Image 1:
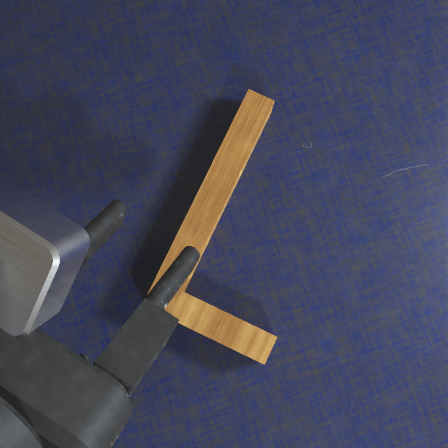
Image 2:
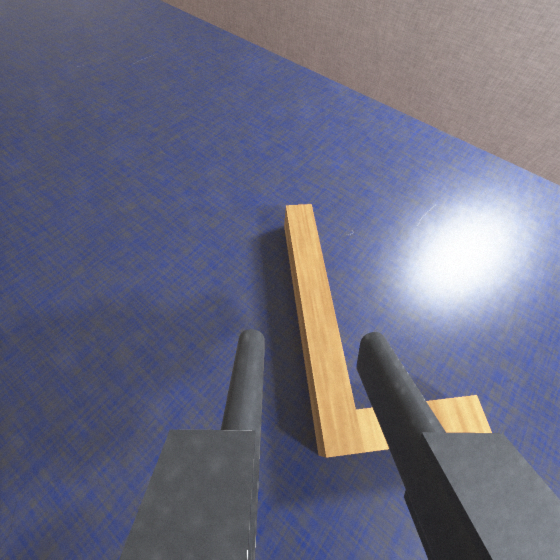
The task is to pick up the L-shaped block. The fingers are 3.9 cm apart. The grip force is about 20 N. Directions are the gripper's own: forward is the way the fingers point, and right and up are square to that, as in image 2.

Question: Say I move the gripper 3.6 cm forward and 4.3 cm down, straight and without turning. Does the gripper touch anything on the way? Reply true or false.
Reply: true
